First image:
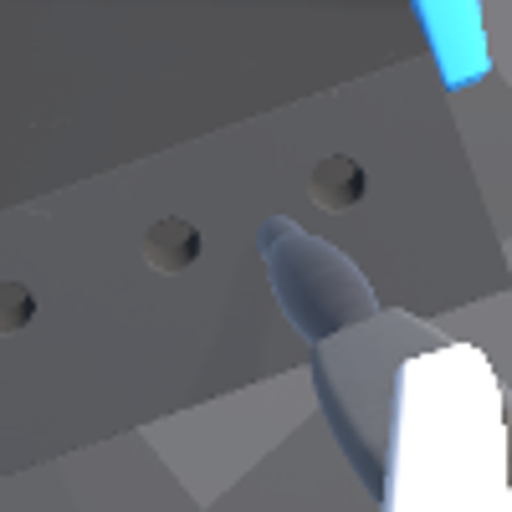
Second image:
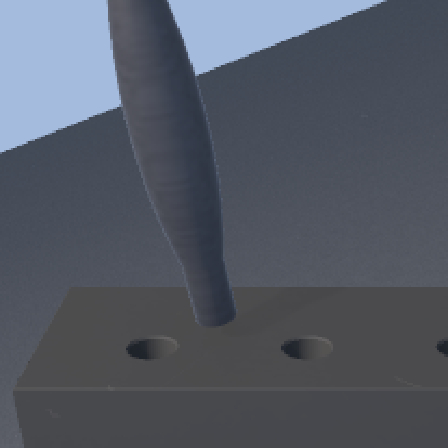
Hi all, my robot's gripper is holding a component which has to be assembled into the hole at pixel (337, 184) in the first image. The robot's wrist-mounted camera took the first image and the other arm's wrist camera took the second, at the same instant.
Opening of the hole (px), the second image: (152, 347)
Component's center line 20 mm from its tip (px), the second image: (156, 80)
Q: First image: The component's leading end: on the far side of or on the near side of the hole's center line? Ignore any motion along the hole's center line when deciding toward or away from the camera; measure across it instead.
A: Far side
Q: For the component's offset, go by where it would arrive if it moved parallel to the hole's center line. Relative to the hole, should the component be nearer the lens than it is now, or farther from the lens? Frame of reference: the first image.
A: Nearer
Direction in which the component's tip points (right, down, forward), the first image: [-0.20, -0.14, 0.97]
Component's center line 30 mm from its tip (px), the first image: (369, 352)
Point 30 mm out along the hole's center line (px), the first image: (389, 352)
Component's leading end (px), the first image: (277, 238)
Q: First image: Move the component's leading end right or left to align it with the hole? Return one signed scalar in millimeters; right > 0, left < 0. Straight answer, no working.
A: 5.3
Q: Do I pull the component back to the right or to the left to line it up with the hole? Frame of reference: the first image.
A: right
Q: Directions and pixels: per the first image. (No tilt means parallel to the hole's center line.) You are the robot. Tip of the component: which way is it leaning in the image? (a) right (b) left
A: b
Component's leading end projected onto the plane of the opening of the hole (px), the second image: (218, 339)
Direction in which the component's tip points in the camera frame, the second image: [0.14, 0.77, 0.62]
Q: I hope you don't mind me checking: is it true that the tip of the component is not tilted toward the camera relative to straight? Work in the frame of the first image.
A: Yes
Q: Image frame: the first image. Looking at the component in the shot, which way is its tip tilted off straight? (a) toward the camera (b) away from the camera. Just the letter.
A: b
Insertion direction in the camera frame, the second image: [0.00, 0.84, 0.54]
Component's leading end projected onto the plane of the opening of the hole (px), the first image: (275, 227)
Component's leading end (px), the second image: (216, 316)
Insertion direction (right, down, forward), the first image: [-0.10, -0.28, 0.96]
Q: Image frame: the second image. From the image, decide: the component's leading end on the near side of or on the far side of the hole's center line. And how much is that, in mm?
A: Far side, 0.5 mm
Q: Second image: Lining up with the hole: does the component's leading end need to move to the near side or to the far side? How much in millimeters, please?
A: Near side, 0.5 mm
